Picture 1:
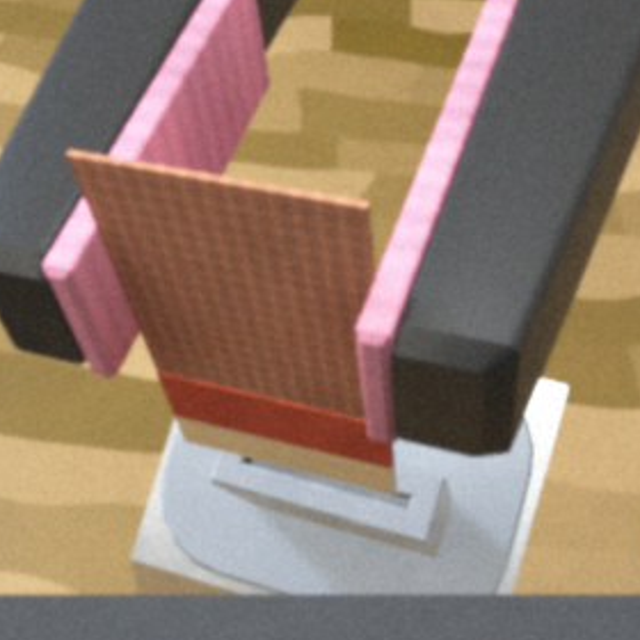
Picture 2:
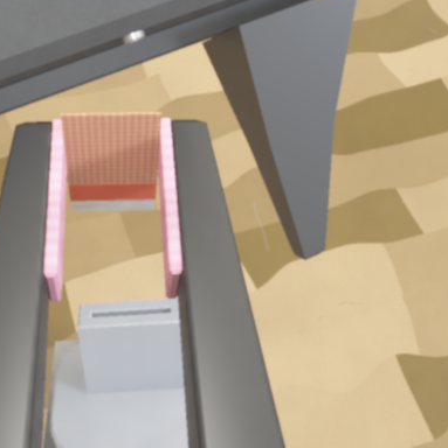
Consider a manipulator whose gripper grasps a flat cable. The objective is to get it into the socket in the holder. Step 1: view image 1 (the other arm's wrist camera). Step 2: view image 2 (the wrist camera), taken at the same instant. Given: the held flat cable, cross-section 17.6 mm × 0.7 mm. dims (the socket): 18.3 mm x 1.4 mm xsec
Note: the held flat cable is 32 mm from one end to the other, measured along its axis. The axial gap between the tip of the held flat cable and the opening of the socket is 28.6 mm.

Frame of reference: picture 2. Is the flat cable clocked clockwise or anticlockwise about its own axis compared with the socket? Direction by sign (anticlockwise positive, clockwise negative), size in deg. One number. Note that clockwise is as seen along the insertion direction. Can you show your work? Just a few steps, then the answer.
Across its tip, its midline runs from [71, 209] to [154, 208]
Matched to the socket, that would run from [71, 209] to [154, 208]
So it's rolled about 0°
=> 0
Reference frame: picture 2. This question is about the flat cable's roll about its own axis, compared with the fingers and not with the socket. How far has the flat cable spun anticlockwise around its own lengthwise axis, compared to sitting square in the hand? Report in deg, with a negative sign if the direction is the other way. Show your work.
Across its tip, its midline runs from [71, 209] to [154, 208]
Square in the fingers, that would run from [71, 209] to [154, 208]
So it's rolled about 0°
=> 0
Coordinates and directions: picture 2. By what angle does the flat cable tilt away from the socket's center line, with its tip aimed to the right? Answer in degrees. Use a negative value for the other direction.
-3
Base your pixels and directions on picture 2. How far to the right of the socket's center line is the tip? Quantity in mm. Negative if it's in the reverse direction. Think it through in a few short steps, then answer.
Tip at [113, 209], socket at [130, 311]
Gap along the axis ≈ 28.6 mm
Pushed straight in, it lands at [122, 305]
Its miss has a component of 7.4 px to the left
Scale that way ≈ 4.32 px/mm
Offset = 7.4 / 4.32 = 1.7 mm
=> -1.7
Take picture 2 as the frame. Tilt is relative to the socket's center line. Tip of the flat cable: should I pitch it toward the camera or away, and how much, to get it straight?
Toward, 20°
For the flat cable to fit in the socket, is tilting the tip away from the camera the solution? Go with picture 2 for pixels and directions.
No
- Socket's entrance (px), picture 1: [325, 479]
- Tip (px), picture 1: [288, 463]
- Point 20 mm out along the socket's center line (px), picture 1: [292, 449]
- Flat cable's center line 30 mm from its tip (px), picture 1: [217, 200]
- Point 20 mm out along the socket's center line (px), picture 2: [124, 245]
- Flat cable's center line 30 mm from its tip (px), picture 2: [111, 120]
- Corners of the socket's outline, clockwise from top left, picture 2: [91, 311], [170, 307], [170, 311], [91, 316]
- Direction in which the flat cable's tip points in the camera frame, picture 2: [-0.02, 0.65, 0.76]
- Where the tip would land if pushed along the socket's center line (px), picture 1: [336, 503]
